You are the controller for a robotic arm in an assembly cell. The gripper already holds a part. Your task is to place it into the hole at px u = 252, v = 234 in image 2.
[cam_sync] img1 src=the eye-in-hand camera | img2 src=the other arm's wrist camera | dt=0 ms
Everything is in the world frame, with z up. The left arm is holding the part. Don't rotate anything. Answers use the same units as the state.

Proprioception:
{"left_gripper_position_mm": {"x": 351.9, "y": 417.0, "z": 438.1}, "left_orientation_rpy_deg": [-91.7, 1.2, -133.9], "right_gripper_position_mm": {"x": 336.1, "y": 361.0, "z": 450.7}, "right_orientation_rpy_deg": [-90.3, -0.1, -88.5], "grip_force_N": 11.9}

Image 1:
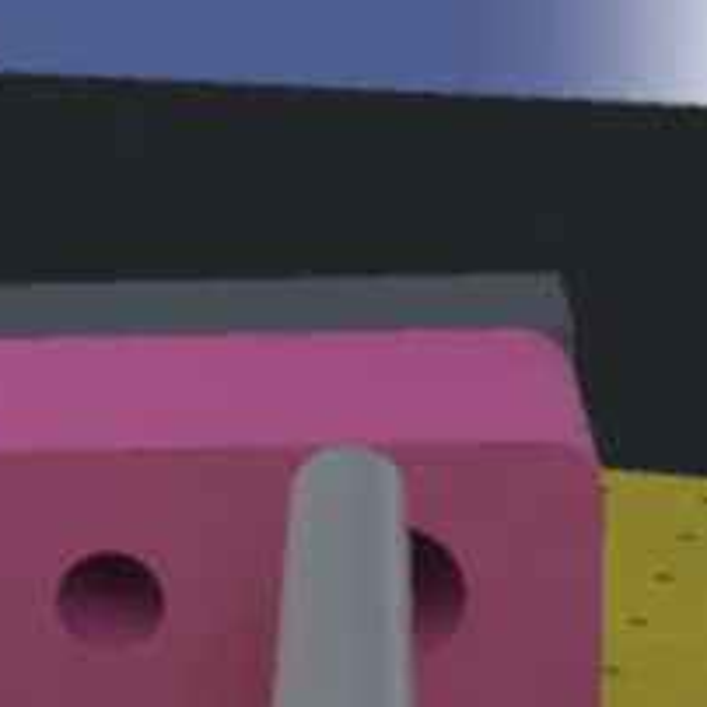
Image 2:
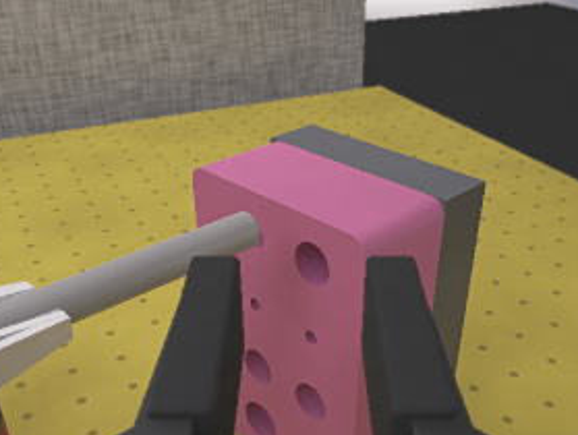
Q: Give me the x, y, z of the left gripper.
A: {"x": 351.9, "y": 417.0, "z": 438.1}
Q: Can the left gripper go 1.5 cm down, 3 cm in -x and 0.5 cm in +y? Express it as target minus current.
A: {"x": -30.0, "y": 5.0, "z": -15.0}
